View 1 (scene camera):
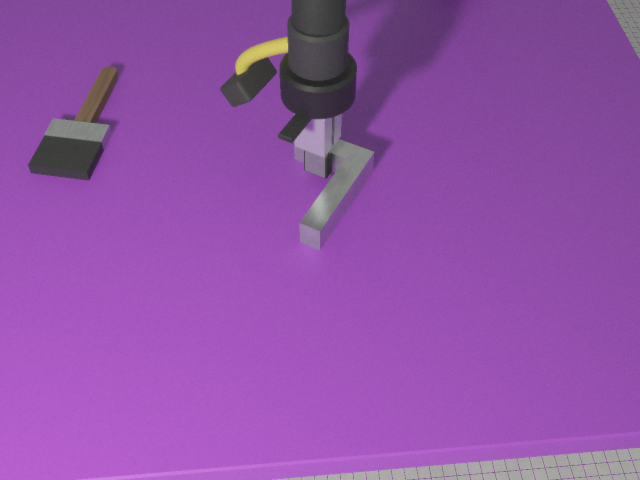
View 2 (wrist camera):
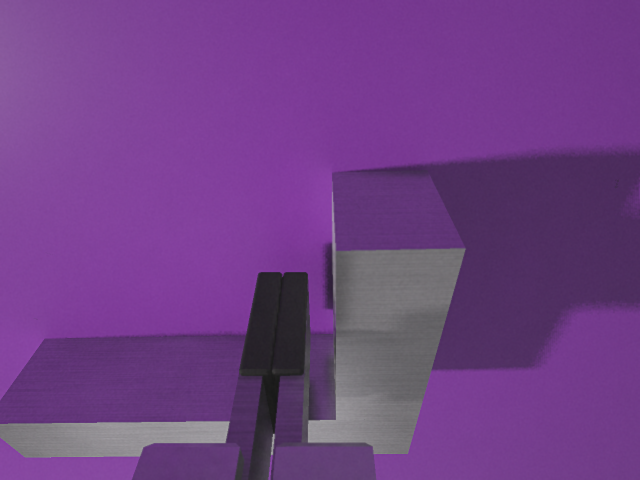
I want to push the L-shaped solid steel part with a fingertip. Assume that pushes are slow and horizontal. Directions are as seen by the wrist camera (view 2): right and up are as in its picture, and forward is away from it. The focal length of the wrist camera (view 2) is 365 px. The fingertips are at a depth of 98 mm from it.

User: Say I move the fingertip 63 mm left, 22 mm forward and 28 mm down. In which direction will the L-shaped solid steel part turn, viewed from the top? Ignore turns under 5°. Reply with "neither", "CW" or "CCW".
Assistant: CCW
